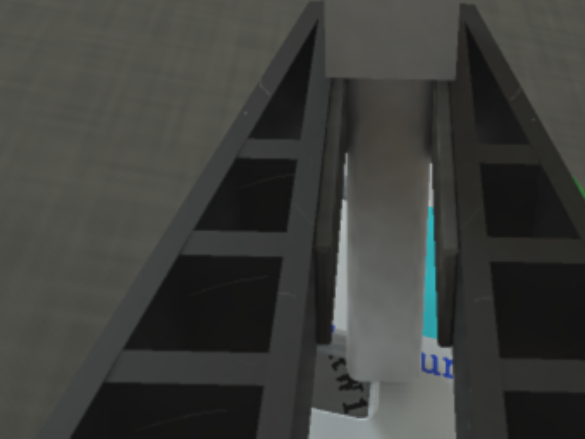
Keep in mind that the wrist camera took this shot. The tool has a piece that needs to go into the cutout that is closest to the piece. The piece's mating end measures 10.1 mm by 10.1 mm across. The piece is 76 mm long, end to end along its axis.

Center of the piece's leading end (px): (384,344)
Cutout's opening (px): (339,370)
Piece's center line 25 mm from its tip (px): (387,214)
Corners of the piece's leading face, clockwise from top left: (350,308), (420,310), (421,382), (346,380)
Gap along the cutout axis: 3 mm
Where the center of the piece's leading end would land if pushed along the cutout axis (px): (380,356)
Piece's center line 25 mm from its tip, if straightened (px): (427,216)
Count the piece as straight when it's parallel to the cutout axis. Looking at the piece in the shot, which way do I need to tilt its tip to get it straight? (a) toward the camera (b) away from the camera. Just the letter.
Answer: a
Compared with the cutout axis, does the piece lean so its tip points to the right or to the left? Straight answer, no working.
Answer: Right
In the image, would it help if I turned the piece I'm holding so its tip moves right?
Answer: No
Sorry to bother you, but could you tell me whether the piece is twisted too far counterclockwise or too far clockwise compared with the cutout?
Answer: Counterclockwise
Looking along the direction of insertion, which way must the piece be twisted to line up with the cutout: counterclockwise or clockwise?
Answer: clockwise
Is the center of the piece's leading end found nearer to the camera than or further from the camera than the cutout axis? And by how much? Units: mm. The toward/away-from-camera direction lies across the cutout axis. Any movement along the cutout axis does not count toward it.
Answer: Further, 4 mm
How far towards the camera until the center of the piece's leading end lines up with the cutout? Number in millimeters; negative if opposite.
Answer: 4
